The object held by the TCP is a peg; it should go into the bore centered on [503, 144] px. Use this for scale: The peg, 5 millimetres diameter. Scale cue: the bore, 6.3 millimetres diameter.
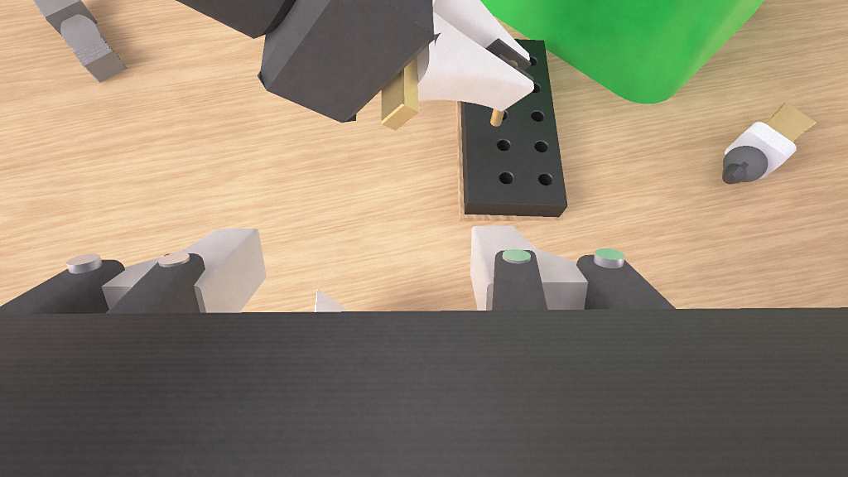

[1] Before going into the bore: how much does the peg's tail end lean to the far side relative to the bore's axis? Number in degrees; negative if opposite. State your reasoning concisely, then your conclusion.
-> Leading end at (495, 122)
10 mm back along its center line: (500, 105)
If it were straight, that would be at (500, 107)
The difference has a component of 1.3 px to the far side
At about 1.79 px/mm, that's 1.3 / 1.79 = 0.7 mm
Its tail end leans asin(0.7 / 10) = 4° that way, so its leading end points to the near side
So: +4
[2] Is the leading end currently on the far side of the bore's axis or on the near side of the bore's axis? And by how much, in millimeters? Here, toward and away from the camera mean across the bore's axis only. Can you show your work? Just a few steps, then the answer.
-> Leading end at (495, 122), bore at (503, 144)
Gap along the axis ≈ 10.6 mm
Pushed straight in, it lands at (491, 136)
Its miss has a component of 4.1 px to the far side
Scale that way ≈ 1.7 px/mm
Offset = 4.1 / 1.7 = 2.4 mm
So: 2.4 mm to the far side
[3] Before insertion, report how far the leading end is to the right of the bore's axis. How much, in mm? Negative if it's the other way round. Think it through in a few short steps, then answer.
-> Leading end at (495, 122), bore at (503, 144)
Gap along the axis ≈ 10.6 mm
Pushed straight in, it lands at (491, 136)
Its miss has a component of 14.4 px left
Scale that way ≈ 2.11 px/mm
Offset = 14.4 / 2.11 = 6.8 mm
So: -6.8
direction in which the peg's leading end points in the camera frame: [-0.04, 0.48, 0.88]
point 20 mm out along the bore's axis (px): (513, 117)
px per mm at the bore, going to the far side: 1.7
